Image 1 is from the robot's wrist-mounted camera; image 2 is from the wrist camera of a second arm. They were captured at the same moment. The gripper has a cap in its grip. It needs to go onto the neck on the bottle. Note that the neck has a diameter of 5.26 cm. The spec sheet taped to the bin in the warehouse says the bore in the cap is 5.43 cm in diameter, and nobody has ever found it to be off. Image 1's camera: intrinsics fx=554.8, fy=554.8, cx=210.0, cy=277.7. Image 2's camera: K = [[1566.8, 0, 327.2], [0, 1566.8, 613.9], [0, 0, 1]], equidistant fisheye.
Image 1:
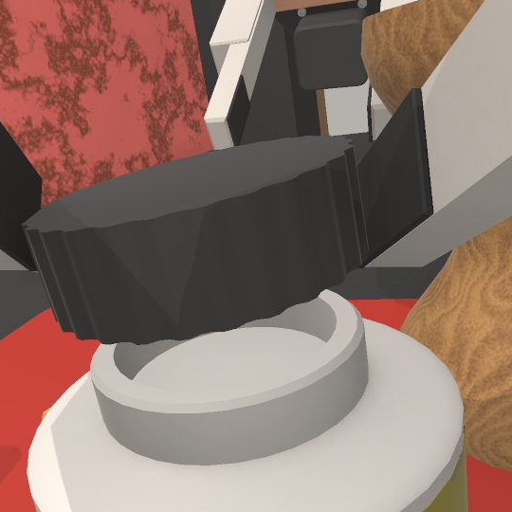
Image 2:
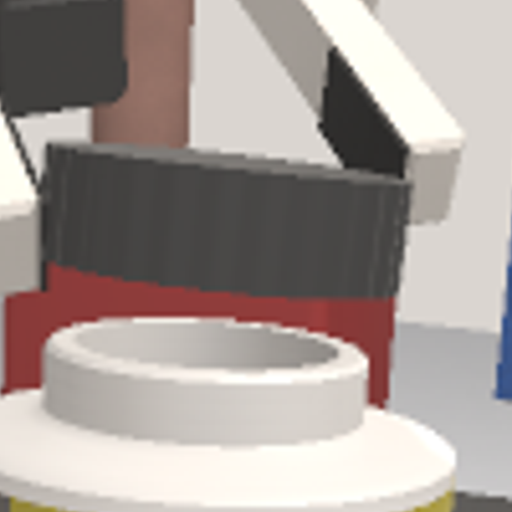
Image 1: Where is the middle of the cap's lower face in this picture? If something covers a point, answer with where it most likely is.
[208, 268]

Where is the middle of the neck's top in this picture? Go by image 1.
[223, 329]

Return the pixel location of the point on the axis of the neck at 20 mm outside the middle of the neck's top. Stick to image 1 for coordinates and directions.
[204, 230]

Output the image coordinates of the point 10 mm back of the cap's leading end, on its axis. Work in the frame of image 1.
[196, 217]

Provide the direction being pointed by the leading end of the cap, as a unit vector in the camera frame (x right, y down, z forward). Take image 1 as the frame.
[0.23, 0.92, 0.32]

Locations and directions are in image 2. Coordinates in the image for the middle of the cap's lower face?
[217, 269]

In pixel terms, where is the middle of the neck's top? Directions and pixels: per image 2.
[207, 343]

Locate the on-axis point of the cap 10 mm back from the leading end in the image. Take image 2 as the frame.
[224, 207]

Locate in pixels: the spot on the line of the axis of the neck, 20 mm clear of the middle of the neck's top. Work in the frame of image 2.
[214, 221]

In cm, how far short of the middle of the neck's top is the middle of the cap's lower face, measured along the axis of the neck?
1.24 cm

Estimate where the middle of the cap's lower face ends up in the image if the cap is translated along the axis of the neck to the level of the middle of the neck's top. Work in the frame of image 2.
[212, 345]

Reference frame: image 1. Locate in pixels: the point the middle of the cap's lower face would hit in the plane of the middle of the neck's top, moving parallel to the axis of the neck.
[220, 327]

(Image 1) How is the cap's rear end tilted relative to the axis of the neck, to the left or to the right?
Left

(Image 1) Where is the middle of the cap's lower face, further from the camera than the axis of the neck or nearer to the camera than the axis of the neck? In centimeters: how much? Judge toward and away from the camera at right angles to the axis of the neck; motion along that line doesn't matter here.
Further, 0.13 cm
